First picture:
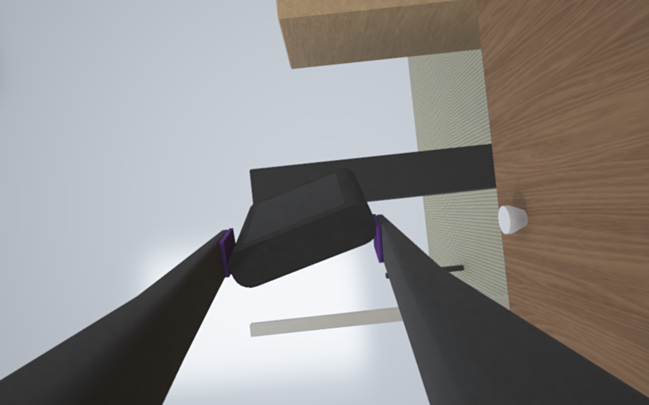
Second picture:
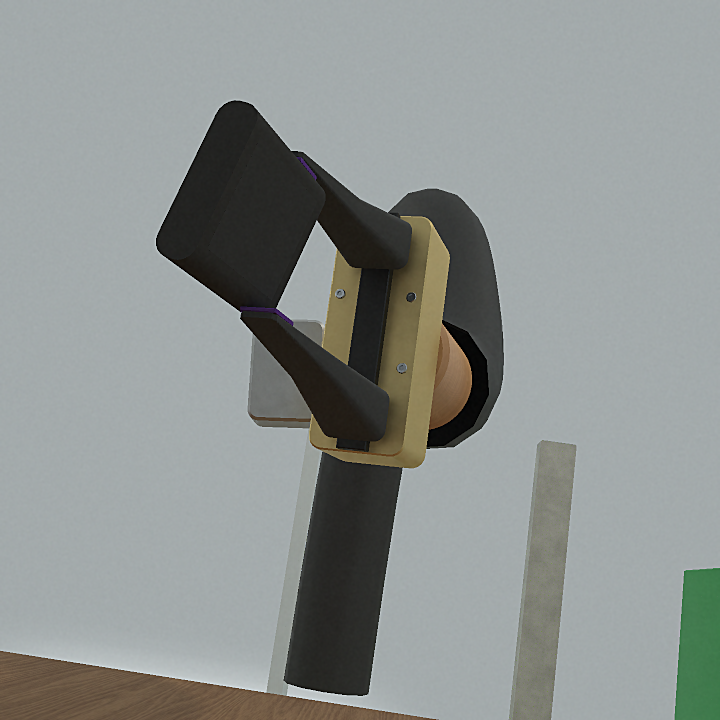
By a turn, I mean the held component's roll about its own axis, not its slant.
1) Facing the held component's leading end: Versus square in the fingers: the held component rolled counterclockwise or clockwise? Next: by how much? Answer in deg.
clockwise, 16°

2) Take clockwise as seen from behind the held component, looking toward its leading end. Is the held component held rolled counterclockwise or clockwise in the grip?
counterclockwise
